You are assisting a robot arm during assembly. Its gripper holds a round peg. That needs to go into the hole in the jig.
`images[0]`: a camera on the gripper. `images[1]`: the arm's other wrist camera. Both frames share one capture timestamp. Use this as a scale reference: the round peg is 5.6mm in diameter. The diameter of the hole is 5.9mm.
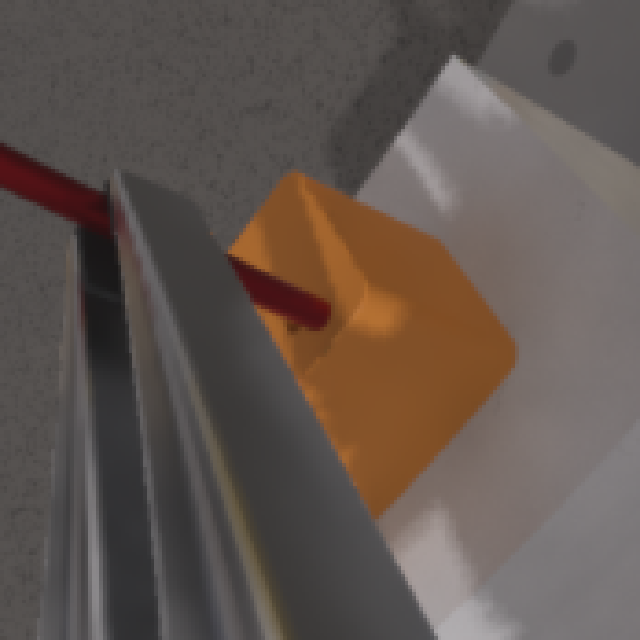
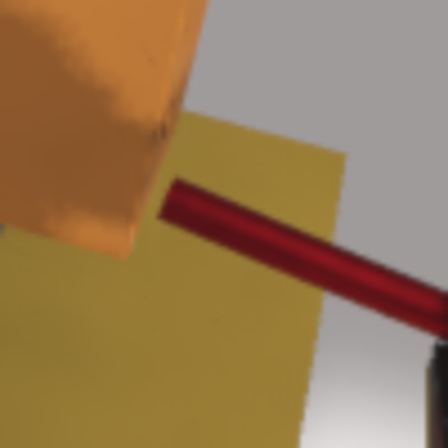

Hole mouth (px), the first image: (296,316)
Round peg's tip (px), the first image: (318,315)
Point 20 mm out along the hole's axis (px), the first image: (207,280)
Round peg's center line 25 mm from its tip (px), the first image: (216,268)
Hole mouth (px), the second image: (165,123)
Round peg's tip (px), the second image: (167,197)
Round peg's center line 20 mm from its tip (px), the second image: (321,264)
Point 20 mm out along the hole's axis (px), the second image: (323,165)
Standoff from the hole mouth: 2.7 mm
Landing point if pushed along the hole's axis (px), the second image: (145,191)
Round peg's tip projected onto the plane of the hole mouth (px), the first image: (330,320)
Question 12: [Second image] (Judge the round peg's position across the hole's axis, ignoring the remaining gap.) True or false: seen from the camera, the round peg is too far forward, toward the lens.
True
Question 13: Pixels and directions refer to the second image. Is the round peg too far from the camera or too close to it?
Too close to the camera, by 4.1 mm.
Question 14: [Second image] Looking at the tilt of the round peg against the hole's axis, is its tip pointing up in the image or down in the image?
Up
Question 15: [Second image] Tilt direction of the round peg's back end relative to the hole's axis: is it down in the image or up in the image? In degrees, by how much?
Down, 8.1°
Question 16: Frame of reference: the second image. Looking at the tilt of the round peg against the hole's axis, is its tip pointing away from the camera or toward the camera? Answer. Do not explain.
Away
